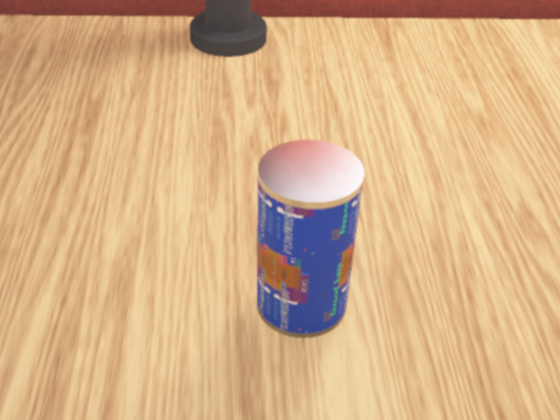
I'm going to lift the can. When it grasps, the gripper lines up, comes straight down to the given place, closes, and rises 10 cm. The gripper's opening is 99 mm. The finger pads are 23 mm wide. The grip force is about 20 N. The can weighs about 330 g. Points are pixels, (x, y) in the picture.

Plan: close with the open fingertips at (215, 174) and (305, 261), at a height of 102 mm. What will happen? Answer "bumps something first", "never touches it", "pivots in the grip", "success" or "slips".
slips
